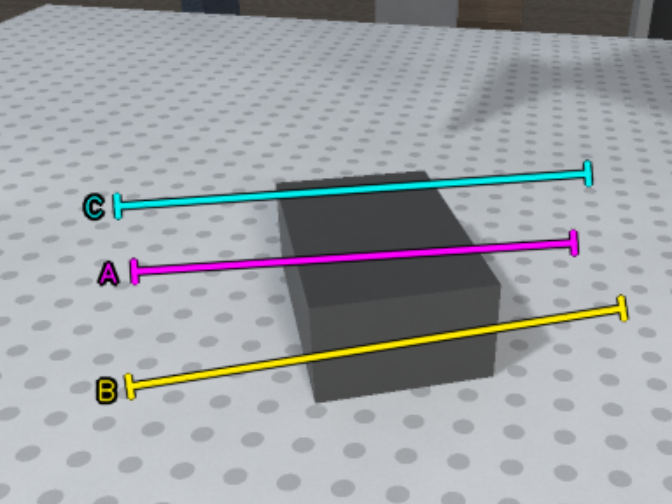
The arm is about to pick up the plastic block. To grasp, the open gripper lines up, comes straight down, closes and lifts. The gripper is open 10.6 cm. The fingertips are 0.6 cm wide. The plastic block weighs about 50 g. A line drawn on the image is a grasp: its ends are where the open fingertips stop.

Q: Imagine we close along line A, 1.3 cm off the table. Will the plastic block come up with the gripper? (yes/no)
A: yes
